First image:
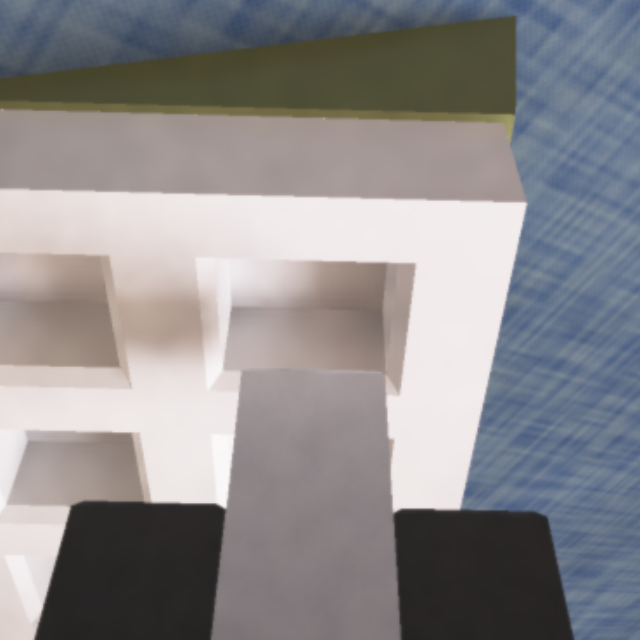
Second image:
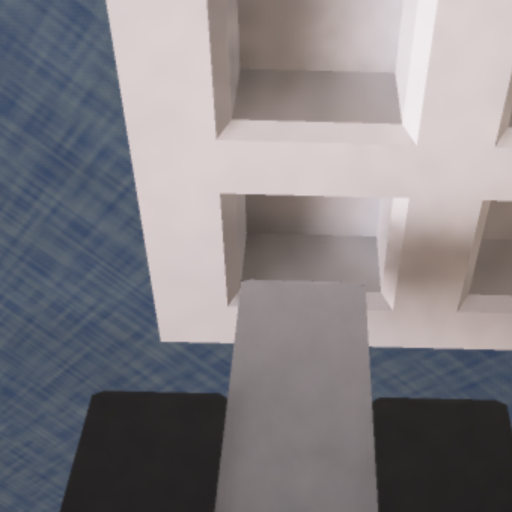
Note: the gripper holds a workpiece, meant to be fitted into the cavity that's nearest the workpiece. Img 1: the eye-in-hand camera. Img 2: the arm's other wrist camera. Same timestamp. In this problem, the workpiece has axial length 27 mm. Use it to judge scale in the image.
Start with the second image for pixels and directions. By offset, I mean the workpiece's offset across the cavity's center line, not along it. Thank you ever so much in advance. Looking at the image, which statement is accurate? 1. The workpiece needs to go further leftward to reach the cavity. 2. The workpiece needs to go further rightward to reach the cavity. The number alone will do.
2
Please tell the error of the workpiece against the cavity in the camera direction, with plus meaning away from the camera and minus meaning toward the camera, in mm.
-1 mm
